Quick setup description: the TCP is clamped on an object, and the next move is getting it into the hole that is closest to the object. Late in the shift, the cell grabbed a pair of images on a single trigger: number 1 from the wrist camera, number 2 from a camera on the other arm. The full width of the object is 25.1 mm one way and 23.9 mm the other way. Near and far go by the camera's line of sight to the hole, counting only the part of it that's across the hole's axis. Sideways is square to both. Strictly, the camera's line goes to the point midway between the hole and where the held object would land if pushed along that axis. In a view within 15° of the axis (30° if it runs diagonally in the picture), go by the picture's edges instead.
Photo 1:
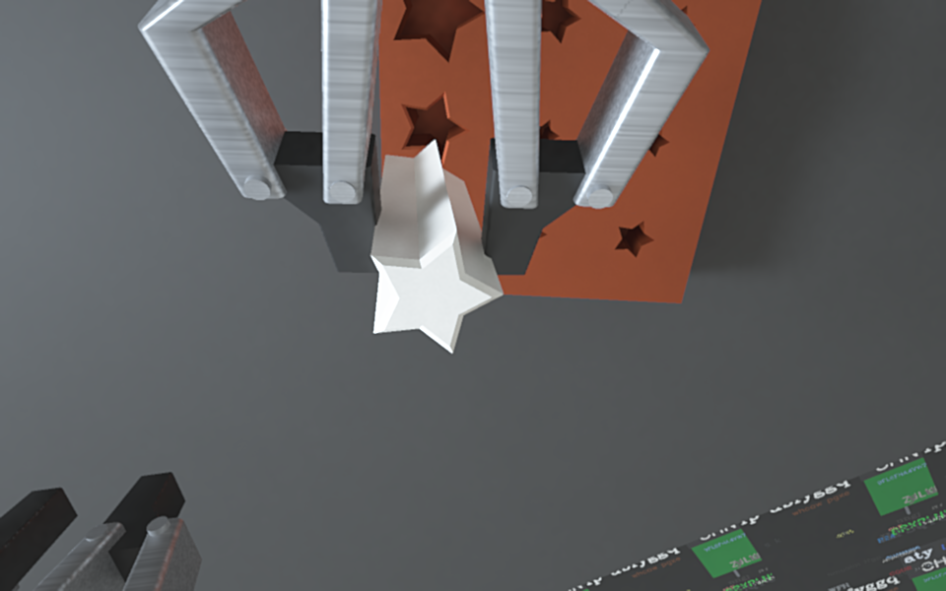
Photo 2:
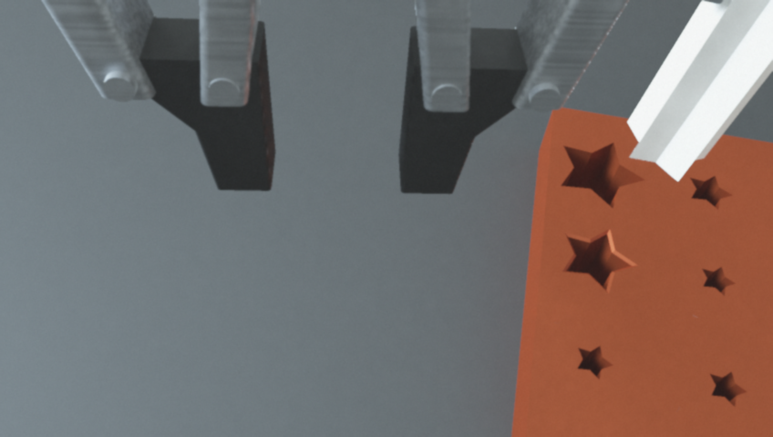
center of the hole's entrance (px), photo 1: (432, 129)
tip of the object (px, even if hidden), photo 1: (421, 179)
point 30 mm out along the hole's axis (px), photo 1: (426, 147)
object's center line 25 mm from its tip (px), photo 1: (423, 203)
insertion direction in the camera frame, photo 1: [0.01, -0.48, 0.88]
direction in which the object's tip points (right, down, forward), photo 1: [-0.11, -0.44, 0.89]
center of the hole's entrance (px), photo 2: (596, 257)
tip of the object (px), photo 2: (660, 150)
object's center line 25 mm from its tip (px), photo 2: (702, 90)
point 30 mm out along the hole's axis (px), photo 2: (620, 212)
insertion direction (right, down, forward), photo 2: [-0.04, 0.58, 0.82]
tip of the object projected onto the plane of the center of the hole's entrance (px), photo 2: (599, 260)
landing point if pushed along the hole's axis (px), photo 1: (435, 132)
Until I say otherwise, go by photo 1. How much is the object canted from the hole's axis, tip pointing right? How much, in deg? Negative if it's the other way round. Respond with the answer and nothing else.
-7
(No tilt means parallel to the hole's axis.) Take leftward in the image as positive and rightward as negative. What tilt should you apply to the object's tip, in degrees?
-7°
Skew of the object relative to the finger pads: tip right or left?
left
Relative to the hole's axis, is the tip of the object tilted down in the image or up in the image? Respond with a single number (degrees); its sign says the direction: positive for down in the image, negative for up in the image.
3
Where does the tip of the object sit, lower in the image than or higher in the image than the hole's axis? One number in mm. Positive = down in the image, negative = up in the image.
1.2
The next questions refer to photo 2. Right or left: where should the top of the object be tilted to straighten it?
left
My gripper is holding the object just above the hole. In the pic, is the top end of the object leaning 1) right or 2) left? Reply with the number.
1
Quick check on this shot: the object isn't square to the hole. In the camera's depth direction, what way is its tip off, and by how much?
Toward the camera, 5°
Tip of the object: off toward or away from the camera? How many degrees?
Toward, 5°
